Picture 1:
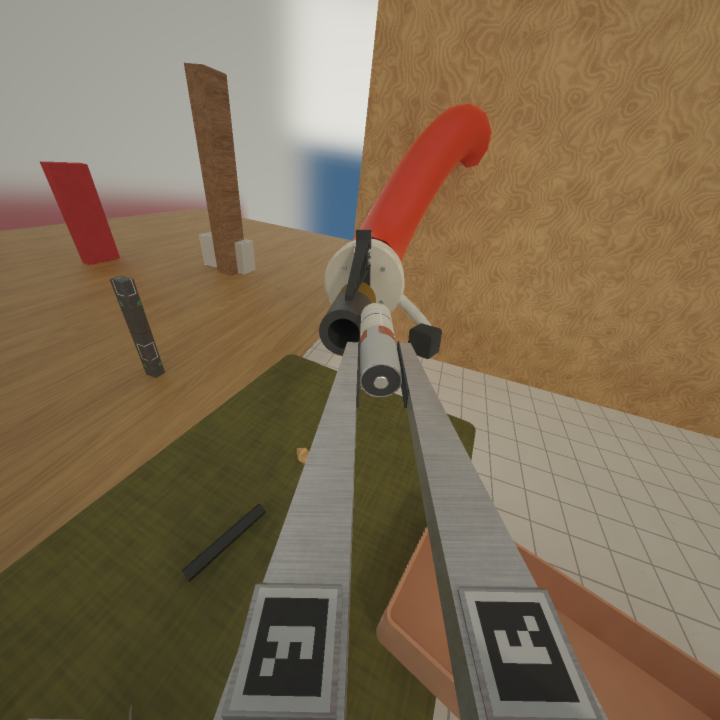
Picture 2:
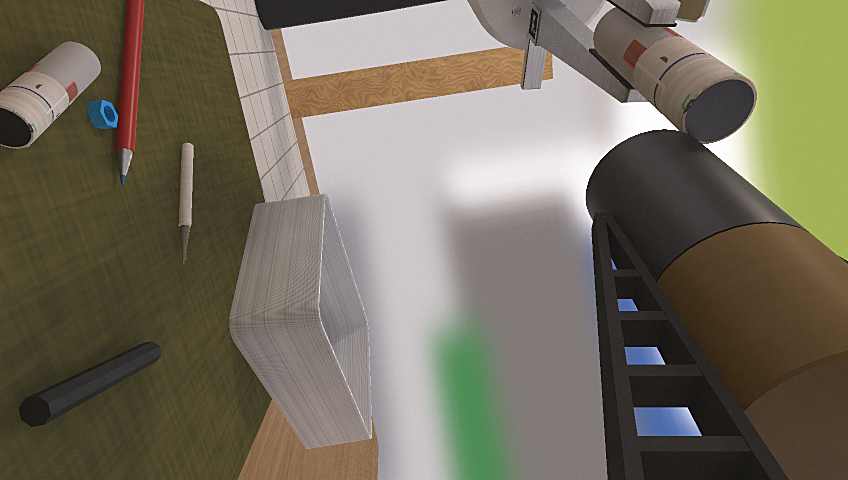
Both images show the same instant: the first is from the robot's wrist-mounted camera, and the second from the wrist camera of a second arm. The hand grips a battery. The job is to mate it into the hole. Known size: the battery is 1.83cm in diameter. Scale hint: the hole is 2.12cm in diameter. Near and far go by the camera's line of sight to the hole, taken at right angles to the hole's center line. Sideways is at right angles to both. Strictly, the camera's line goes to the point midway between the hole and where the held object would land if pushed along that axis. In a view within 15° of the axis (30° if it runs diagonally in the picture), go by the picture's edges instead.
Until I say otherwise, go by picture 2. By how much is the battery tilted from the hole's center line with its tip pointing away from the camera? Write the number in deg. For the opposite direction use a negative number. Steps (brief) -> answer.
Tip at (719, 112)
50 mm back along its center line: (636, 46)
If it were straight, that would be at (643, 61)
The difference has a component of 16.1 px toward the camera
At about 2.72 px/mm, that's 16.1 / 2.72 = 5.9 mm
Its tail end leans asin(5.9 / 50) = 7° that way, so its tip points away from the camera
=> 7

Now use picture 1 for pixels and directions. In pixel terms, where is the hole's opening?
(343, 334)

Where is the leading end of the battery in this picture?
(375, 316)

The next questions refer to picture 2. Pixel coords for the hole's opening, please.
(646, 186)

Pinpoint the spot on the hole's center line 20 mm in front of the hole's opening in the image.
(621, 156)

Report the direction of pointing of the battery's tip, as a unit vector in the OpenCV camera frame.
[0.08, 0.64, -0.77]

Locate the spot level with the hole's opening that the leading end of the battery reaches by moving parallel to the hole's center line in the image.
(721, 113)

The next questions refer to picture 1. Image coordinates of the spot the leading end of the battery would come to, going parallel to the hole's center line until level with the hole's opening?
(375, 316)

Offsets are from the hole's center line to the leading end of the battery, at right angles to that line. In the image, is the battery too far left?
No

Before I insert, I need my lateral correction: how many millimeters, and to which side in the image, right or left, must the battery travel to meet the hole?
16.2 mm, left

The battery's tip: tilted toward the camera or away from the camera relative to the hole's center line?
toward

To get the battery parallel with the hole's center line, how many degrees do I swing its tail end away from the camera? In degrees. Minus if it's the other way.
-3
